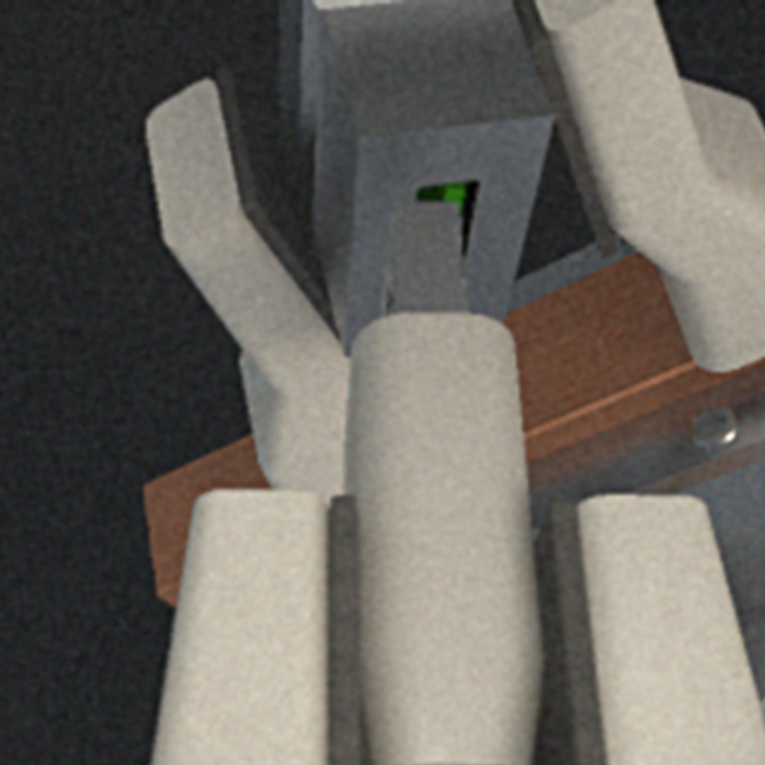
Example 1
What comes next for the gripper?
Swing the held object's rear end 9° to the right and 4° away from the viewer, pivoting on its leading end. Move the held object 2.0 mm to the right and 6.1 mm away from the viewer. Then guide it straight in.

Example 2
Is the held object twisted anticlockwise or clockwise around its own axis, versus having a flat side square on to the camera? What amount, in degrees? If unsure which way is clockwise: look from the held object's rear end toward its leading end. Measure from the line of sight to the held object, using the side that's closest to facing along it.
8° clockwise

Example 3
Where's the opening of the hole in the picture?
(438, 249)

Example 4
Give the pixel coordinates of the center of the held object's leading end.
(415, 271)

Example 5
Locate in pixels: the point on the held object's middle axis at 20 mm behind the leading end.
(427, 503)

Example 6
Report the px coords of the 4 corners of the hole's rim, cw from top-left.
(416, 186), (480, 178), (456, 304), (400, 311)

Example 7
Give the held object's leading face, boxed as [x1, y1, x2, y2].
[378, 199, 459, 334]

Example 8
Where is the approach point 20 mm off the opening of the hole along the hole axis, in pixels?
(499, 455)

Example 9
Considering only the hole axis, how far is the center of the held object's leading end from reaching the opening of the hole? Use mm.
7.1 mm

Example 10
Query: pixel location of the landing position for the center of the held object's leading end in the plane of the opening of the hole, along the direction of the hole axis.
(395, 200)
